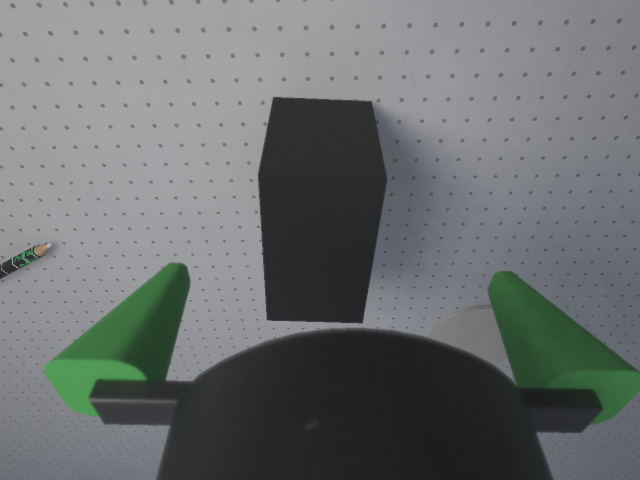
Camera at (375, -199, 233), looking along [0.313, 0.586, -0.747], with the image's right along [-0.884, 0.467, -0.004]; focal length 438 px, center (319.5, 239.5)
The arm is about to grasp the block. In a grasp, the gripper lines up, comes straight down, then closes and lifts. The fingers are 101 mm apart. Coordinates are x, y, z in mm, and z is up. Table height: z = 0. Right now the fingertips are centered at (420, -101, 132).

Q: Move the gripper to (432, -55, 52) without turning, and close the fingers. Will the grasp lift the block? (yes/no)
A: yes

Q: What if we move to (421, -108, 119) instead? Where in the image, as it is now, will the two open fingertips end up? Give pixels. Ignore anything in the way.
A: (182, 234) and (471, 242)

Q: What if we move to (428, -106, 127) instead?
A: (165, 261) and (459, 268)
